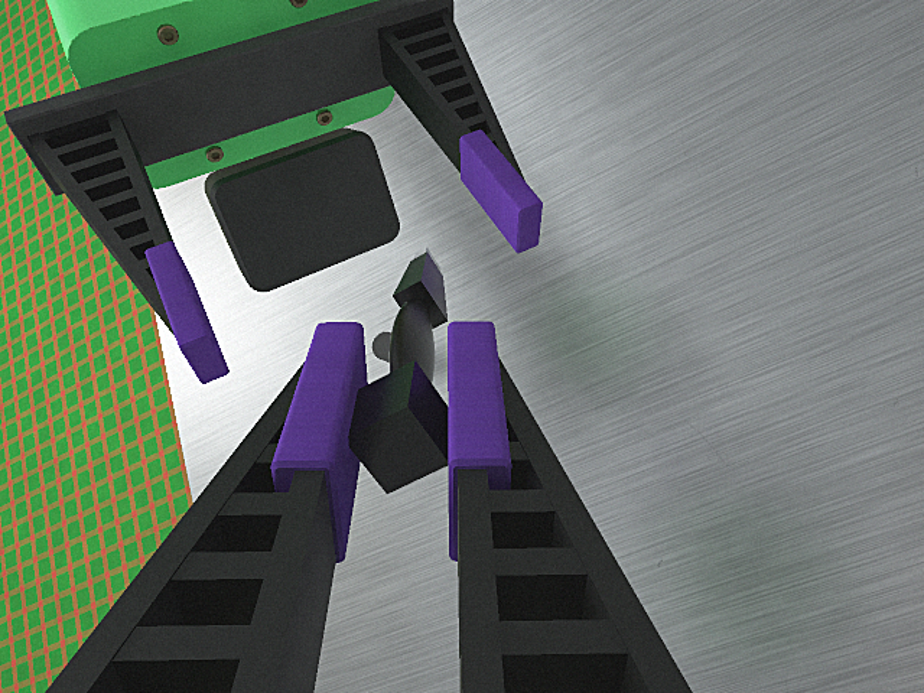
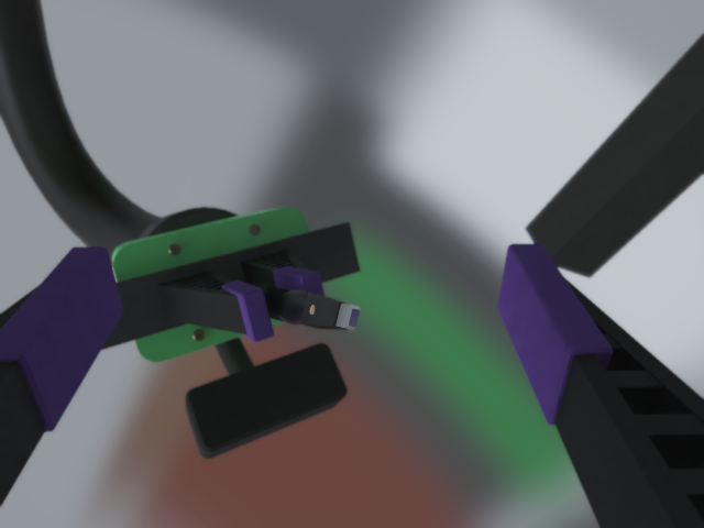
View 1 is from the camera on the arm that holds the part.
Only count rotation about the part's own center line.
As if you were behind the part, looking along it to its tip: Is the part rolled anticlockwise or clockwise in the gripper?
Anticlockwise
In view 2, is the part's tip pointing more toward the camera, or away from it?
Toward
